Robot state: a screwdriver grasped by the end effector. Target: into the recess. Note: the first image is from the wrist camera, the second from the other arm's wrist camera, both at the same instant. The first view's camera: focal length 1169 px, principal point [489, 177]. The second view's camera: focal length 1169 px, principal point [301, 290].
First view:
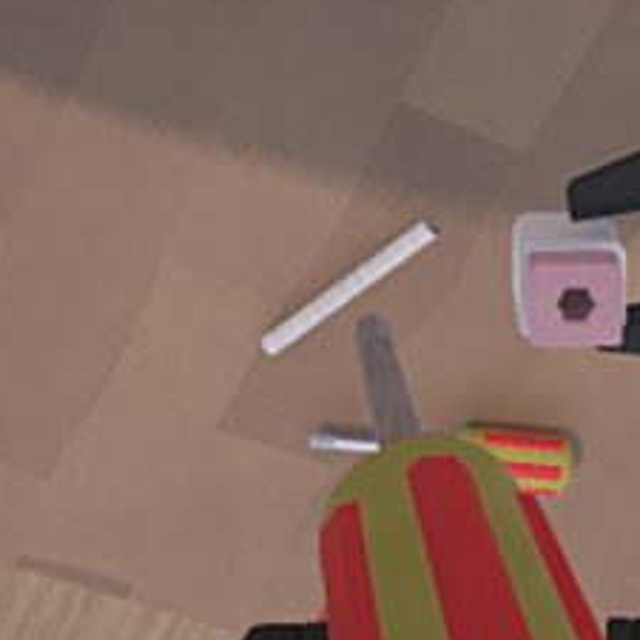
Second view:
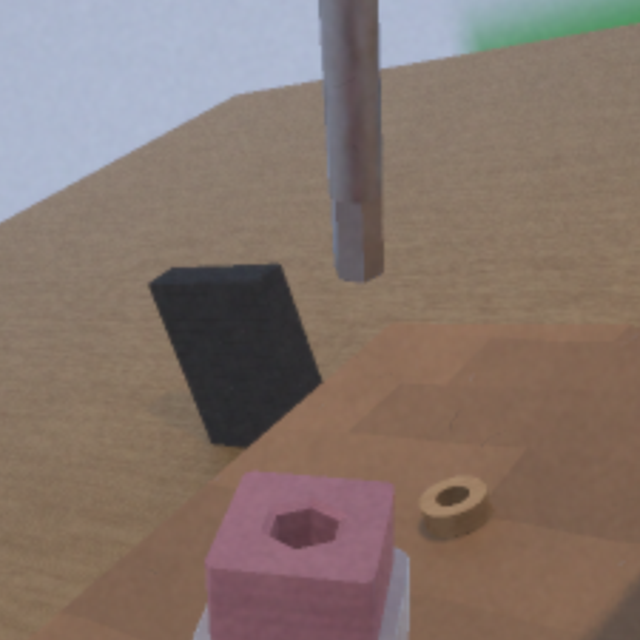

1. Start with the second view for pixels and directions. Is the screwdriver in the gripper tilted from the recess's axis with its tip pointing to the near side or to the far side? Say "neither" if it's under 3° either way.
far side
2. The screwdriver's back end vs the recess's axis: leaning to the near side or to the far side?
near side
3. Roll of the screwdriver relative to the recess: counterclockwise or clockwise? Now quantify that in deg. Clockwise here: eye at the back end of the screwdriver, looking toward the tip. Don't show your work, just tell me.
20° counterclockwise
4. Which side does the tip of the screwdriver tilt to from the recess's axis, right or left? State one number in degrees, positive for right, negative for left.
2
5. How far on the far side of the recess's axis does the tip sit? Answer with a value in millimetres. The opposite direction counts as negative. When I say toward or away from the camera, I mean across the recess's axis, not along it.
32.8
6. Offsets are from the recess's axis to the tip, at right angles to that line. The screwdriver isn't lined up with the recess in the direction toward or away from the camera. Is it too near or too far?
Too far
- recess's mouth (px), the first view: [576, 305]
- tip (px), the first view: [371, 329]
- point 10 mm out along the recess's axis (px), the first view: [582, 327]
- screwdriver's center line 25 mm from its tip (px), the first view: [388, 394]
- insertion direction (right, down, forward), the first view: [-0.02, -0.23, 0.97]
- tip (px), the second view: [359, 272]
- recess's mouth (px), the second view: [304, 522]
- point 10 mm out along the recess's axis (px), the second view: [301, 422]
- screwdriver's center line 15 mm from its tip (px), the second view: [354, 147]
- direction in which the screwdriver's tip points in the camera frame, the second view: [0.06, 0.85, 0.53]
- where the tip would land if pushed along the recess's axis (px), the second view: [359, 358]
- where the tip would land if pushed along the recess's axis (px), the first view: [375, 307]
